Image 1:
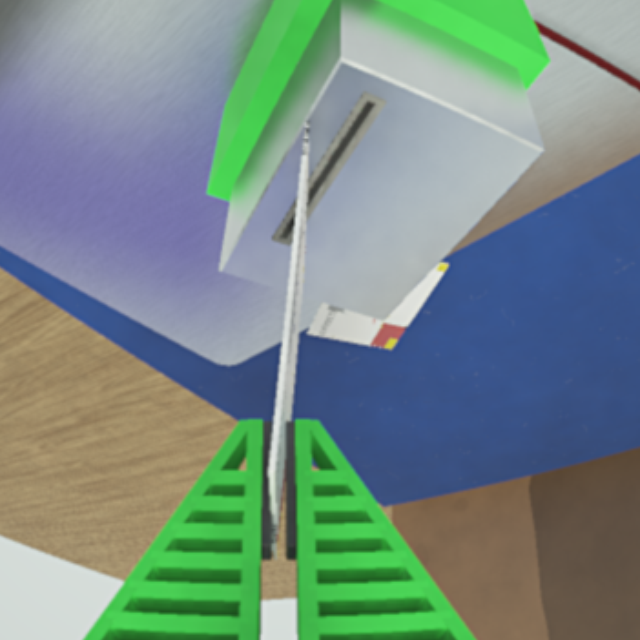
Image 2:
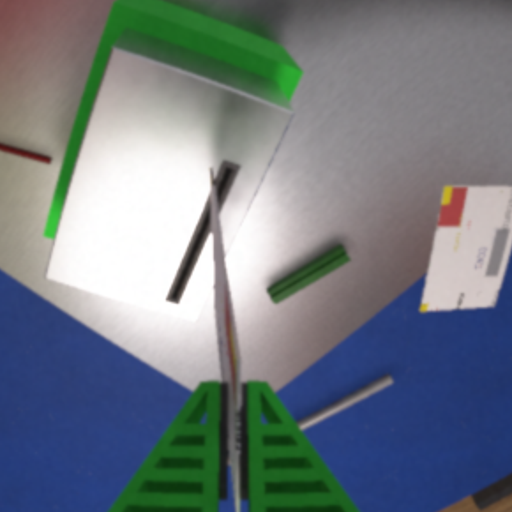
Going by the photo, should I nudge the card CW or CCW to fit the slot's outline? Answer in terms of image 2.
Nudge it 23° CW.
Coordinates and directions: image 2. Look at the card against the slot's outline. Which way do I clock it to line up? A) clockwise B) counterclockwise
A
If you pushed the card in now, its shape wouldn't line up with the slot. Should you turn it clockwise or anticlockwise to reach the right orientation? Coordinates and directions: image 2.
Turn it clockwise.
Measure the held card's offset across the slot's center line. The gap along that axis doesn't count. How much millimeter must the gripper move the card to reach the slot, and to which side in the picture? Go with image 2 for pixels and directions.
4.5 mm to the left
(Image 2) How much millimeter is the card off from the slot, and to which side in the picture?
4.5 mm to the right
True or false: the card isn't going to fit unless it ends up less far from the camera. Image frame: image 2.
False
